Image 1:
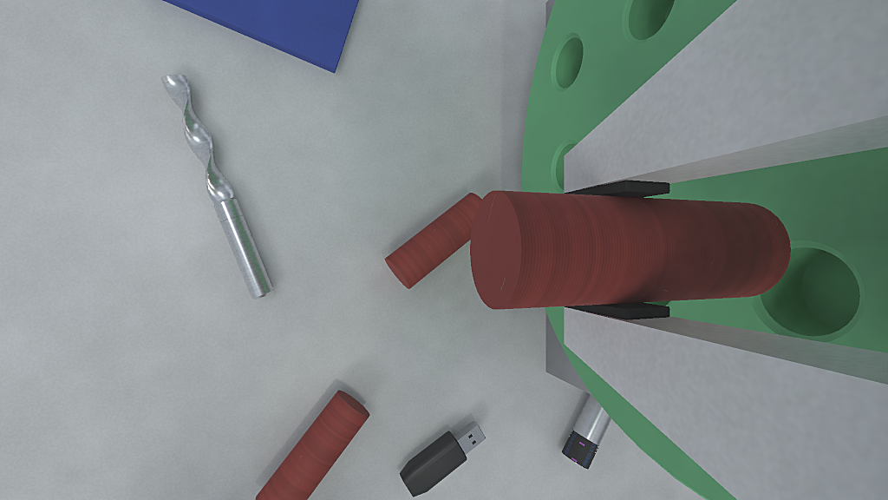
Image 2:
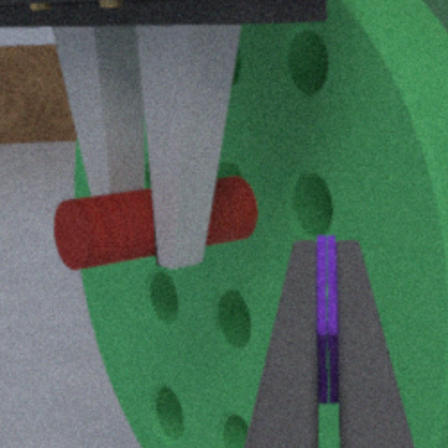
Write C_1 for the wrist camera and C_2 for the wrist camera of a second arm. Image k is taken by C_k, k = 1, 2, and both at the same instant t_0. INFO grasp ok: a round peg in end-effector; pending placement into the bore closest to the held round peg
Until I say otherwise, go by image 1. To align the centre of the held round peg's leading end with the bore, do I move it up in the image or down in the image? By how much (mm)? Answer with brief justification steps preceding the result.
Tip at [739, 250], bore at [800, 291]
Gap along the axis ≈ 17.3 mm
Pushed straight in, it lands at [804, 250]
Its miss has a component of 41.6 px up in the image
Scale that way ≈ 5.17 px/mm
Offset = 41.6 / 5.17 = 8.0 mm
Final answer: 8.0 mm down
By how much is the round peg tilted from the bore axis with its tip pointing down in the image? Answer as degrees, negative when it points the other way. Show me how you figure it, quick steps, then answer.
Tip at [739, 250]
30 mm back along its center line: [601, 250]
If it were straight, that would be at [601, 250]
The difference has a component of 0.0 px down in the image
At about 6.34 px/mm, that's 0.0 / 6.34 = 0.0 mm
Its rear end leans asin(0.0 / 30) = 0° that way
Final answer: 0
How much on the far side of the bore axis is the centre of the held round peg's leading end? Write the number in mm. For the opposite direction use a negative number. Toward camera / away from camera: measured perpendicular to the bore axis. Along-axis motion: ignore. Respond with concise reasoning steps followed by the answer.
Image 1: tip at [739, 250], bore at [800, 291]
Image 2: tip at [238, 207], bore at [308, 204]
Let g be the gap along the axis, d the offset away from image 1's camera, and s the offset downward in image 1
s ≈ -8.0 mm
In image 1 it looks 7.5 mm out along the axis: 0.52 g + 0.85 d + 0.06 s = 7.5
In image 2 it looks 18.4 mm out along the axis: 0.79 g + 0.08 d - 0.61 s = 18.4
Solving: g = 17.2 mm, d = -1.2 mm
Final answer: -1.2
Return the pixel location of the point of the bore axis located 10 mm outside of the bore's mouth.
[763, 293]
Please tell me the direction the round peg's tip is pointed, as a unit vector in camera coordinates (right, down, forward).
[0.95, 0.00, 0.32]
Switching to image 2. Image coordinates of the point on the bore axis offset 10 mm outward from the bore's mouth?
[279, 209]
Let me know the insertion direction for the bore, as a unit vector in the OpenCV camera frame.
[0.74, -0.09, 0.66]
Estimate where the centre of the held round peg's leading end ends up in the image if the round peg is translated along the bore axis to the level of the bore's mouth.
[290, 199]
